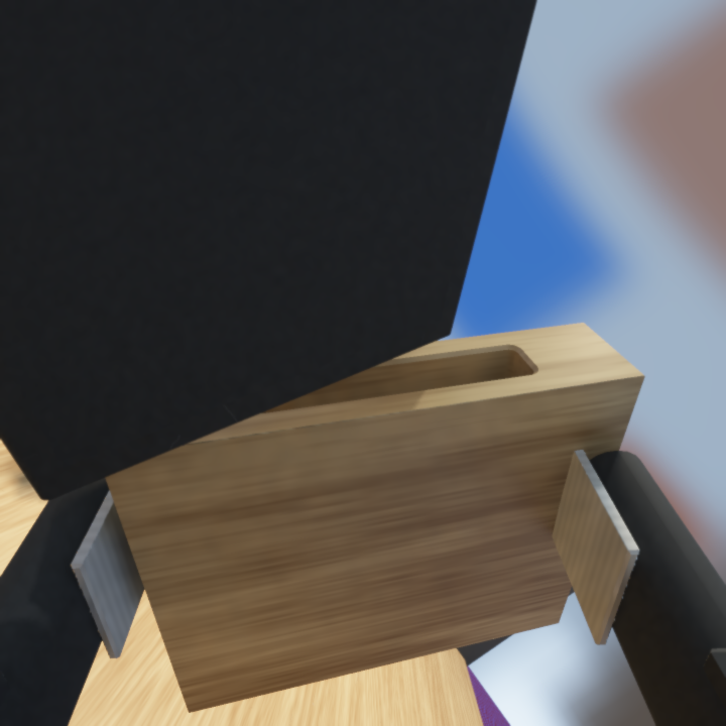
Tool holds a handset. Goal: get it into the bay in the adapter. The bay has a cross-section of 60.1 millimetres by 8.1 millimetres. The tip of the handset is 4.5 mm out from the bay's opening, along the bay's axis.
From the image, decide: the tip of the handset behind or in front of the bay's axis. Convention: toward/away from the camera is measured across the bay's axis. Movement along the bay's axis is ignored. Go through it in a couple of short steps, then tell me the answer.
Tip at (269, 388), bay at (347, 382)
Gap along the axis ≈ 4.5 mm
Pushed straight in, it lands at (272, 414)
Its miss has a component of 26.7 px toward the viewer
Scale that way ≈ 4.07 px/mm
Offset = 26.7 / 4.07 = 6.6 mm
Final answer: in front
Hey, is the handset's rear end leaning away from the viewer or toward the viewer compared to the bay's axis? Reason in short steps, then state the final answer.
If it were straight, the handset would be seen about 54° from end-on
It's seen about 41° from end-on
Its rear end leans 54 - 41 = 13° toward the viewer, so its tip points away from the viewer
Final answer: toward
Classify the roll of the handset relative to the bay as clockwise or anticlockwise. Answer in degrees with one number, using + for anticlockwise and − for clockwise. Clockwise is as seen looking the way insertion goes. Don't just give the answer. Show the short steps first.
Across its tip, its midline runs from (40, 479) to (436, 322)
Matched to the bay, that would run from (38, 416) to (467, 364)
So it's rolled about 19° anticlockwise
Final answer: 19
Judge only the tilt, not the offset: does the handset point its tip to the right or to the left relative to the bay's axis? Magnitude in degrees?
left, 3°
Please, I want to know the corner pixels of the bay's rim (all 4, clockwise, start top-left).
(145, 394), (514, 345), (537, 371), (140, 428)
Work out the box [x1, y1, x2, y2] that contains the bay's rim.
[140, 345, 537, 428]
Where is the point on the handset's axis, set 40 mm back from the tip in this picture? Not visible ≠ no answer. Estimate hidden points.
(248, 83)
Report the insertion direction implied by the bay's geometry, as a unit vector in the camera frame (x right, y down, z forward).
[0.00, 0.83, 0.56]
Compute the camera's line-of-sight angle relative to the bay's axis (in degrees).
54°
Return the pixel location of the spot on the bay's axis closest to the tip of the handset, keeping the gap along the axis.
(347, 358)
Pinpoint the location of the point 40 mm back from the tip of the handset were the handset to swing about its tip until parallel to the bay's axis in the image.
(233, 59)
